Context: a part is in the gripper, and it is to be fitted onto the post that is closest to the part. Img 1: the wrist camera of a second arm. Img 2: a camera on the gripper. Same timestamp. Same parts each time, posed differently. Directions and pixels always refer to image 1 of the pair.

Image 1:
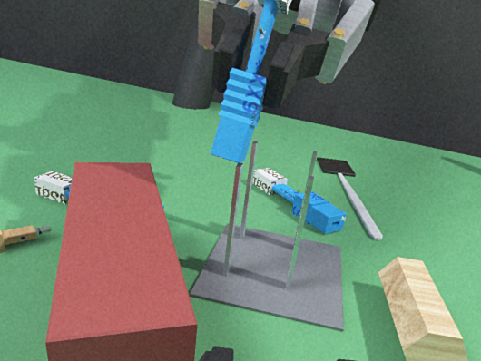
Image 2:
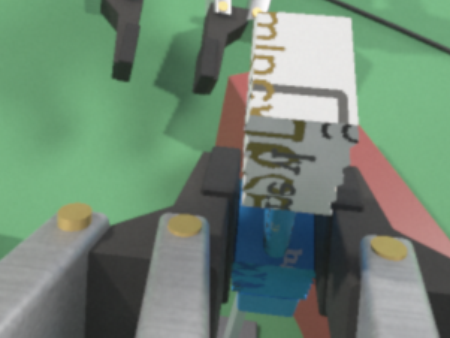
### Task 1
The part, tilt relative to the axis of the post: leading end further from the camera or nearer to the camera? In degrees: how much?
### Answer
13° nearer

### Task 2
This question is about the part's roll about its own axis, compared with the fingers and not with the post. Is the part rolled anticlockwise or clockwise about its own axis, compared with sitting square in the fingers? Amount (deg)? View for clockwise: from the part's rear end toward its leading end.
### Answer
0°

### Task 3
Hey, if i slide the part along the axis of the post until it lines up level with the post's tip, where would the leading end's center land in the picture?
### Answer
[227, 165]

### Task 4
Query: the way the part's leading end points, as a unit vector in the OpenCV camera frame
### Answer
[-0.29, 0.93, 0.24]

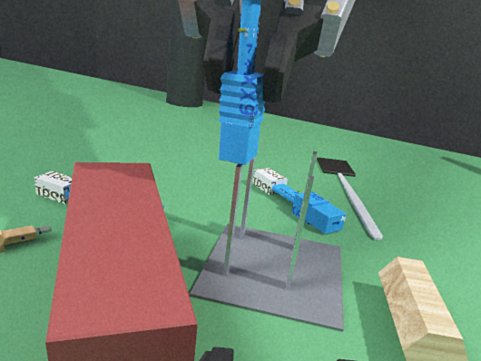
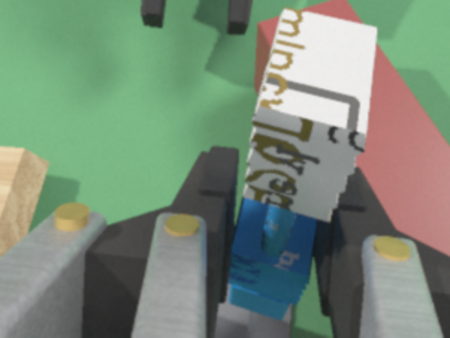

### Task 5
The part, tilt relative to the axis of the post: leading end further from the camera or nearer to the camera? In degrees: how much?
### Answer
0°

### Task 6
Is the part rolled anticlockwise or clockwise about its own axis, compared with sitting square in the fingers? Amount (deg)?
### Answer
9° clockwise

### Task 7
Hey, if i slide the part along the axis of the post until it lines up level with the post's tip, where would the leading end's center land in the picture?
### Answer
[237, 163]

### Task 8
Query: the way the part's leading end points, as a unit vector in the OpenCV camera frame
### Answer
[-0.09, 0.88, 0.46]

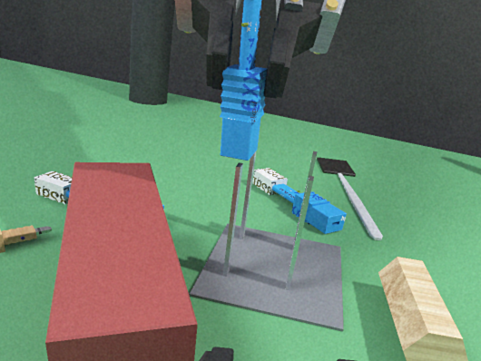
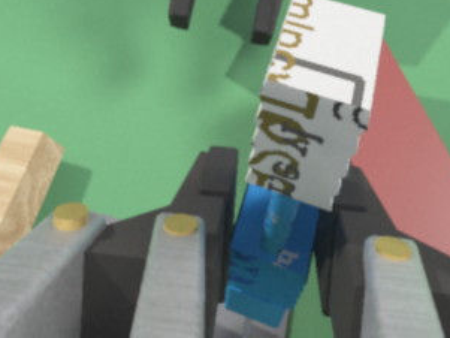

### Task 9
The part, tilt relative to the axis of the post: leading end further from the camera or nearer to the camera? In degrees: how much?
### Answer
2° further

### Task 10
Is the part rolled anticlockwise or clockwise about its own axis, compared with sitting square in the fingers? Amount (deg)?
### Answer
12° clockwise

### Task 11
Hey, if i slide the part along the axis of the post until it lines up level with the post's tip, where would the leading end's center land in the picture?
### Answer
[237, 163]

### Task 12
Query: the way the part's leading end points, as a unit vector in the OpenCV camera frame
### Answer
[-0.09, 0.87, 0.49]
